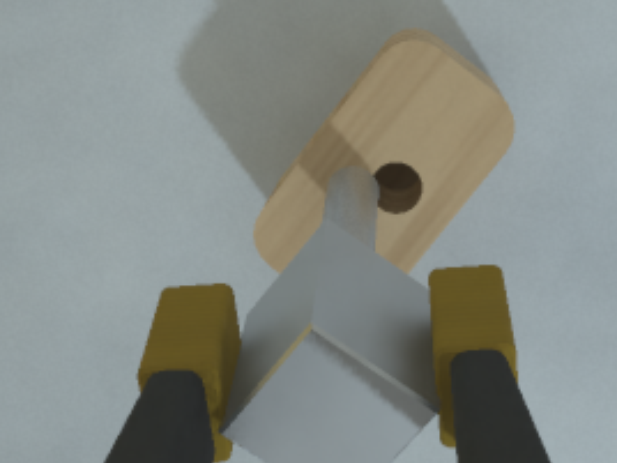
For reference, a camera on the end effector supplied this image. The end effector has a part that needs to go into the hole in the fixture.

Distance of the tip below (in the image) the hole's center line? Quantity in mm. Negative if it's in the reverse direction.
-0.1
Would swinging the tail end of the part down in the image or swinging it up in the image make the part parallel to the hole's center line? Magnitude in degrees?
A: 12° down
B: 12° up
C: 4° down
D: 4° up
B
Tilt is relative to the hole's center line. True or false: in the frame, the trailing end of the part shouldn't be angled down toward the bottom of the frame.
True
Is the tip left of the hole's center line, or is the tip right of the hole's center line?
left
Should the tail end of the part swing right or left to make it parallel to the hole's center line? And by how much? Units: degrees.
0°
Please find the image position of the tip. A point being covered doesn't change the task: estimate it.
(353, 188)
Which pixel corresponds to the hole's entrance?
(396, 188)
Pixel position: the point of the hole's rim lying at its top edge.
(396, 162)
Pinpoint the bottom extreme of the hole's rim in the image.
(396, 213)
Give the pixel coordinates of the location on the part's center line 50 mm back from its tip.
(337, 330)
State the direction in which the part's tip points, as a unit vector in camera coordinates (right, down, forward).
[0.03, -0.36, 0.93]
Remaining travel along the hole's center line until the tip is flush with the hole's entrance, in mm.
Hard to tell when looking along the axis: probably 0 to 20 mm. A look from the side would settle it.
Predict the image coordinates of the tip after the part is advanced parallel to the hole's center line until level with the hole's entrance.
(353, 187)
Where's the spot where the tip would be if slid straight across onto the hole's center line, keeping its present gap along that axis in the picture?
(396, 189)
